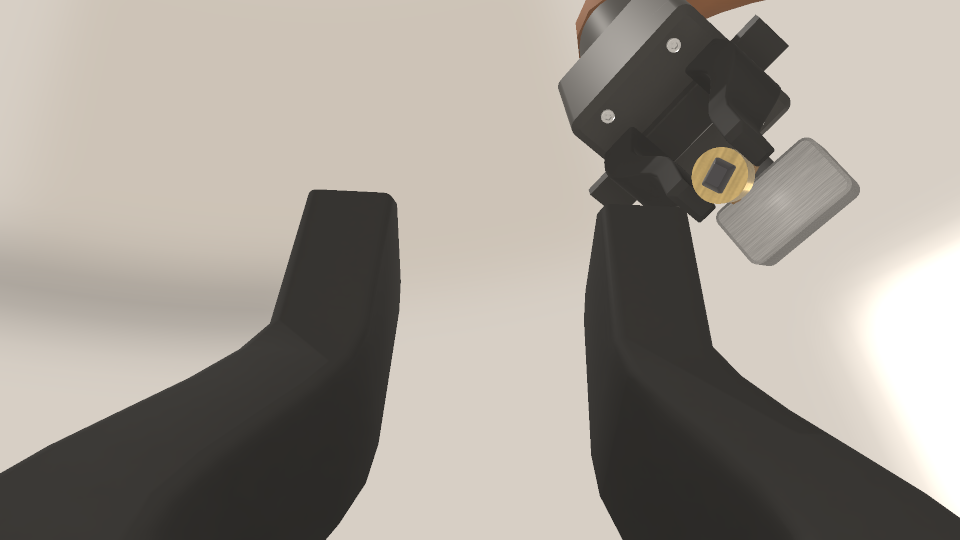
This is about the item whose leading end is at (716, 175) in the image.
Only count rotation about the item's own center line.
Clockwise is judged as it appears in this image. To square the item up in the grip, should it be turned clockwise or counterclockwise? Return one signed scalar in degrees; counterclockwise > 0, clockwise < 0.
-18
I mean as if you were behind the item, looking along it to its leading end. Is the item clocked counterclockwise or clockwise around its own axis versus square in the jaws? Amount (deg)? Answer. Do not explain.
Clockwise, 18°
